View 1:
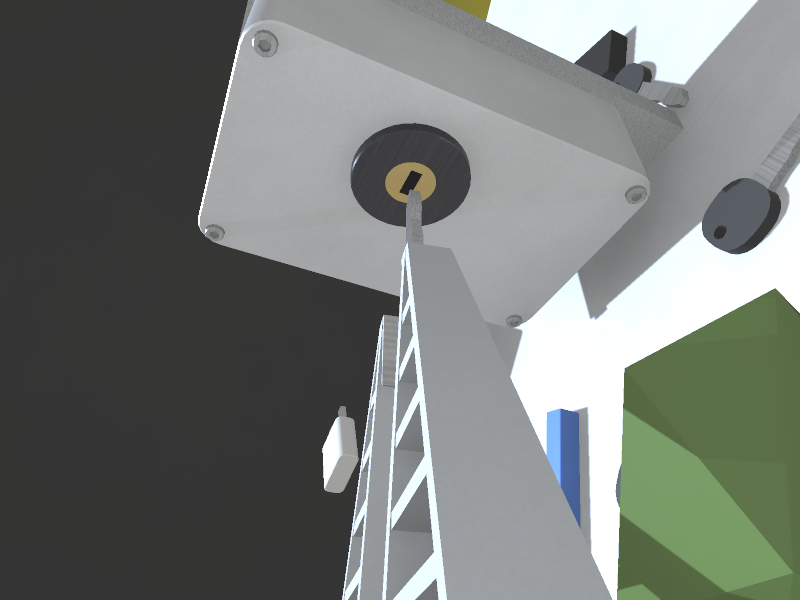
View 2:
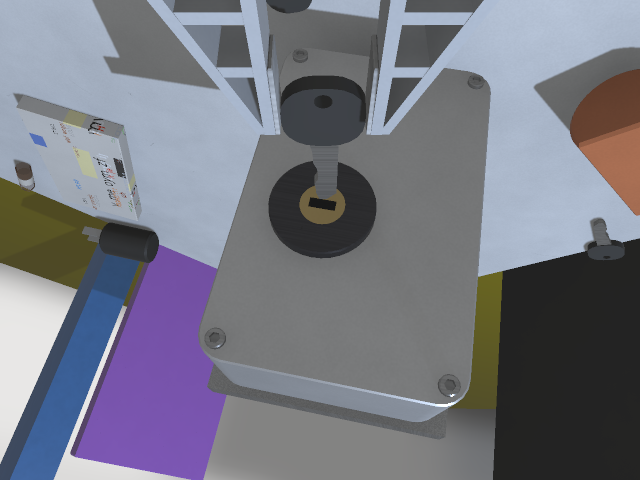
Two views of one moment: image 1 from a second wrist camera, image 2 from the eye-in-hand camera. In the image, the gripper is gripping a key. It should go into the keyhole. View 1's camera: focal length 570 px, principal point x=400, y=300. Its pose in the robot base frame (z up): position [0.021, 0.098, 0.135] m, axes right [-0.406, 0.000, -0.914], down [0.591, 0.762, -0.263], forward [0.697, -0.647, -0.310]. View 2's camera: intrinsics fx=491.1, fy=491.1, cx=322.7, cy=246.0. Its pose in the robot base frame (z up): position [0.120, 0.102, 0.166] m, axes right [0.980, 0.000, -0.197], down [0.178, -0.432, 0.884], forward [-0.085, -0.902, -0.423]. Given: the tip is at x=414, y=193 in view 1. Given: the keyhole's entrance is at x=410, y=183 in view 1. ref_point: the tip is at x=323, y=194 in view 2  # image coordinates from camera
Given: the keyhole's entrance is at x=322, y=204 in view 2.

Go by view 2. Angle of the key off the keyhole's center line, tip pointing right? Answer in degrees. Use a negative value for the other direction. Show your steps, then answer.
Tip at x=323, y=194
30 mm back along its center line: x=323, y=126
If it were straight, that would be at x=323, y=126
The difference has a component of 0.0 px right
At about 4.33 px/mm, that's 0.0 / 4.33 = 0.0 mm
Its rear end leans asin(0.0 / 30) = 0° that way
Answer: 0
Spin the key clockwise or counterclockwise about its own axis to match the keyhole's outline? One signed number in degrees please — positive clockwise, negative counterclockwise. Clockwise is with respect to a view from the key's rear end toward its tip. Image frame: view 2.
11
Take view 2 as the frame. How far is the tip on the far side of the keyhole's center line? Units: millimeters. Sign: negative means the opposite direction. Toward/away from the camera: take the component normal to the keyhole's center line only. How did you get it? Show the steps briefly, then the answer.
View 2: tip at x=323, y=194, keyhole at x=322, y=204
View 1: tip at x=414, y=193, keyhole at x=410, y=183
Let g be the gap along the axis, d the offset away from view 2's camera, and s the offset to the right in view 2
s ≈ 0.2 mm
In view 2 it looks 2.7 mm out along the axis: 0.51 g + 0.86 d = 2.7
In view 1 it looks 0.8 mm across the axis (right is positive): 0.97 d - 0.25 s = 0.8
Solving: g = 3.8 mm, d = 0.9 mm
Answer: 0.9
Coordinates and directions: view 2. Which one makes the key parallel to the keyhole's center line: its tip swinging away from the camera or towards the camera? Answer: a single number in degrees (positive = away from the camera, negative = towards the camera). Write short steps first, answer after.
Tip at x=323, y=194
30 mm back along its center line: x=323, y=126
If it were straight, that would be at x=323, y=126
The difference has a component of 0.0 px towards the camera
At about 3.45 px/mm, that's 0.0 / 3.45 = 0.0 mm
Its rear end leans asin(0.0 / 30) = 0° that way
Answer: 0
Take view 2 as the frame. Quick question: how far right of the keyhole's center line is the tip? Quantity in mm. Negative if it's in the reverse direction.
0.2
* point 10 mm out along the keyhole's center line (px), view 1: x=411, y=208
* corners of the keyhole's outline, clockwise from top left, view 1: x=411, y=170, x=422, y=174, x=409, y=196, x=398, y=192
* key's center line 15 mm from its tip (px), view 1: x=414, y=233
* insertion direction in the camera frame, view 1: [0.00, -0.76, 0.65]
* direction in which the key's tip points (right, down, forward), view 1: [0.00, -0.76, 0.65]
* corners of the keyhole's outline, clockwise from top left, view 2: x=310, y=197, x=336, y=201, x=334, y=211, x=308, y=206
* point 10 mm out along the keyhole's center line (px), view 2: x=322, y=185
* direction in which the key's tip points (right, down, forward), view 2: [0.00, 0.43, 0.90]
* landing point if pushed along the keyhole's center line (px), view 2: x=323, y=201
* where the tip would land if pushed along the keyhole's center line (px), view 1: x=413, y=184
